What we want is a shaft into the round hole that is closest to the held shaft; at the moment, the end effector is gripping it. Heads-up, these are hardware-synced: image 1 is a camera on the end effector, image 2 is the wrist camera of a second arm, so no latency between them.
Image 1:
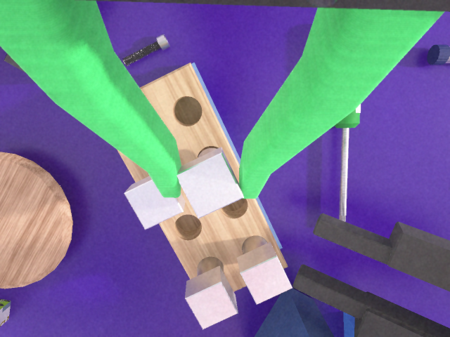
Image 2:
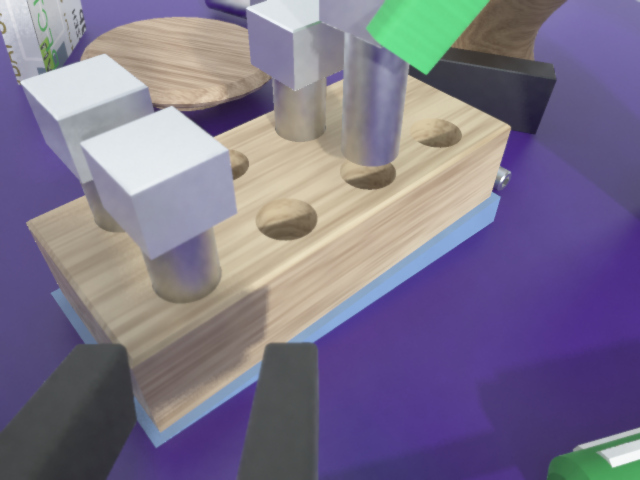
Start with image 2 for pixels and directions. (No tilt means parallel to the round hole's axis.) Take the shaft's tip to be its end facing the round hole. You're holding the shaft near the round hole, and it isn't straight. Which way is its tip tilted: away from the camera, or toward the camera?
toward
